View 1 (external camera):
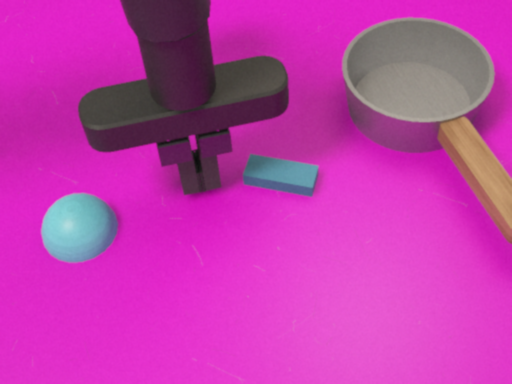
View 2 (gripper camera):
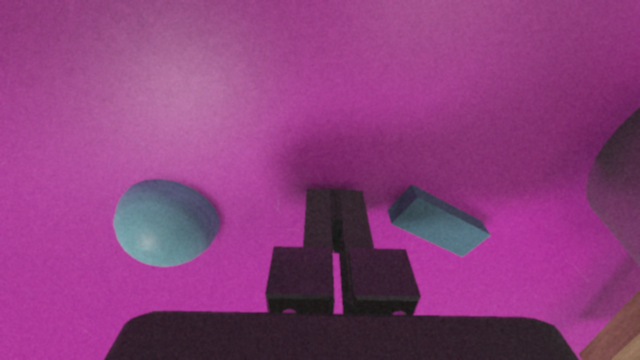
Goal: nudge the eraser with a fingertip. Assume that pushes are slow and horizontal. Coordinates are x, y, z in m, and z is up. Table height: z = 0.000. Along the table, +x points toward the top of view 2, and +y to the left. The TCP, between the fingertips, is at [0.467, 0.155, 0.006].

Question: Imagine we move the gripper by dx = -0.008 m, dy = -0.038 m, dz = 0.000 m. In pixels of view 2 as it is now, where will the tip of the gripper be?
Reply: [400, 217]

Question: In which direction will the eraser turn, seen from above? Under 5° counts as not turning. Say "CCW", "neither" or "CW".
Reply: neither
